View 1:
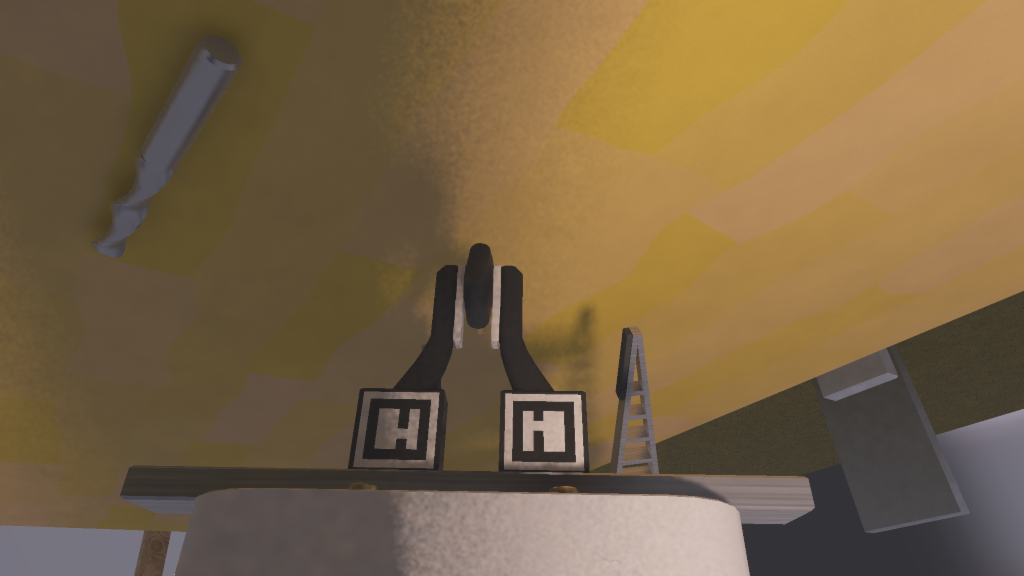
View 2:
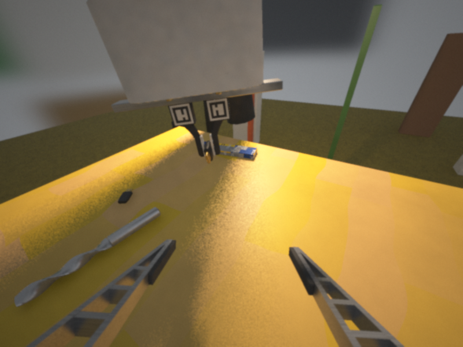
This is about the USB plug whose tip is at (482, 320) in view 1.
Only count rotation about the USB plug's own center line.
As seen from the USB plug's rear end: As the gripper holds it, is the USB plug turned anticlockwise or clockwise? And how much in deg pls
8° clockwise
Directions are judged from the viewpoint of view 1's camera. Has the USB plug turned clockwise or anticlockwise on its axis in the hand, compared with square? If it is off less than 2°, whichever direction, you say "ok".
clockwise
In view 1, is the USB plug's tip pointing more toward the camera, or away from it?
away
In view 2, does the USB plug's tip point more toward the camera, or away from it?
toward
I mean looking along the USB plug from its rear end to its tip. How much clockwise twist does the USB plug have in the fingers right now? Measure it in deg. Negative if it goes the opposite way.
+8
